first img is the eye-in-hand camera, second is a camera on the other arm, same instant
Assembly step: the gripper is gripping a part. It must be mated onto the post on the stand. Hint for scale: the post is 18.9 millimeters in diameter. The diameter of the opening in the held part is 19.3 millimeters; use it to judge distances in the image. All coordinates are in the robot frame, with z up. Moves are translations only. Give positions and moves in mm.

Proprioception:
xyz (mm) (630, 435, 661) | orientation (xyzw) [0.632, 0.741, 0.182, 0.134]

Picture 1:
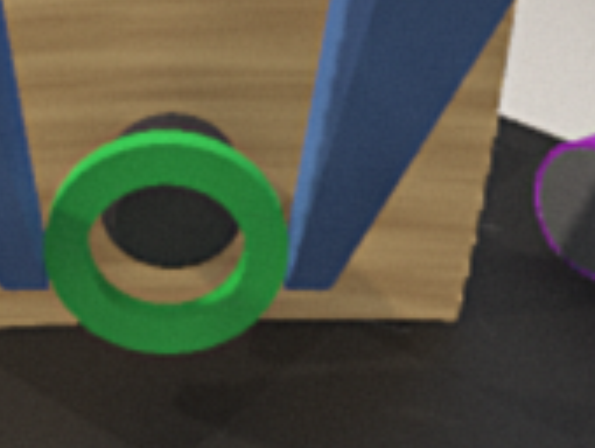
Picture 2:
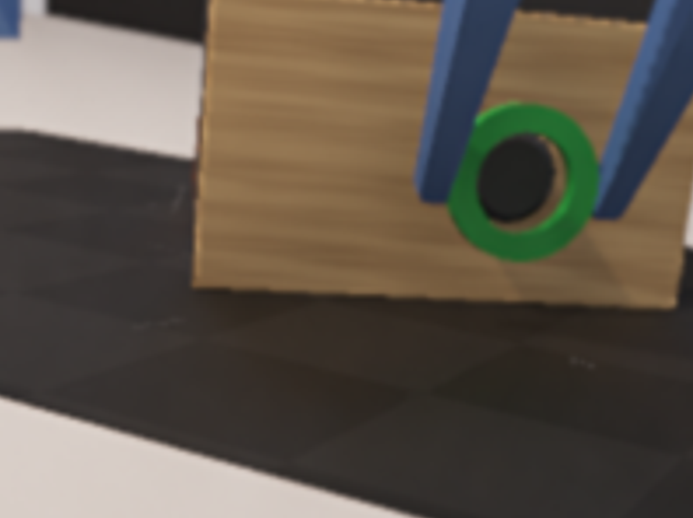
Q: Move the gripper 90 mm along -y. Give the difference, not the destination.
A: (0, -90, 0)
